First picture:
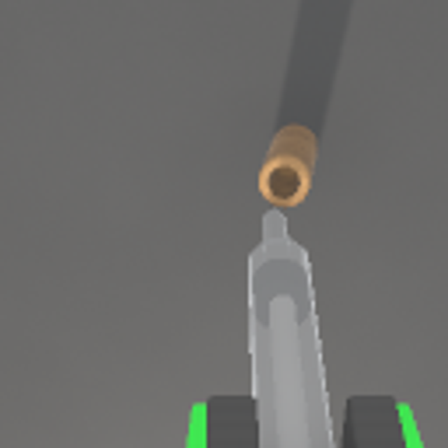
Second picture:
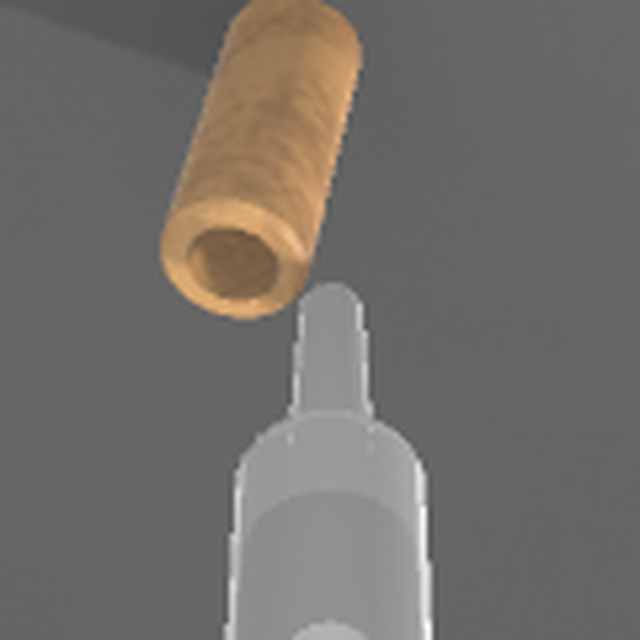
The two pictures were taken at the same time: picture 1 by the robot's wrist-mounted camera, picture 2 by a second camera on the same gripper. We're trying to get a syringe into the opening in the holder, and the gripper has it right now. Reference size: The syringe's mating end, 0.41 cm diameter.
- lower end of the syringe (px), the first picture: [274, 218]
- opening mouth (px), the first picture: [284, 182]
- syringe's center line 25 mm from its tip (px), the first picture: [281, 303]
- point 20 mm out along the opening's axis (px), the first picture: [270, 226]
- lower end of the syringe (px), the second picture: [331, 309]
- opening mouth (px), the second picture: [232, 264]
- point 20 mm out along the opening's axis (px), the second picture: [150, 552]
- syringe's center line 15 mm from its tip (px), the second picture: [330, 495]
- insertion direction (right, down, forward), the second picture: [0.15, -0.48, 0.87]
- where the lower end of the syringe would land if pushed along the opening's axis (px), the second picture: [332, 303]
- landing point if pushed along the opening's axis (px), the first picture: [274, 217]
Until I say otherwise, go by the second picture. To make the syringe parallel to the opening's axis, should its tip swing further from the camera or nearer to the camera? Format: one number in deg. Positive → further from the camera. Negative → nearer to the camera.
-9
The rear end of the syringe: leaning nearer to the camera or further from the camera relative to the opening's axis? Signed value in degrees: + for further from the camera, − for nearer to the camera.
-9
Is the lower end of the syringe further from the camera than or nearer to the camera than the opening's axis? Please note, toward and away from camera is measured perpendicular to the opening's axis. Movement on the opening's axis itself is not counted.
further
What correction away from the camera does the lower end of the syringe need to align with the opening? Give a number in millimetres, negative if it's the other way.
-0.8
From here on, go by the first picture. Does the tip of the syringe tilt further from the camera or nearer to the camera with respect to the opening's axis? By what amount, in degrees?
6 deg nearer
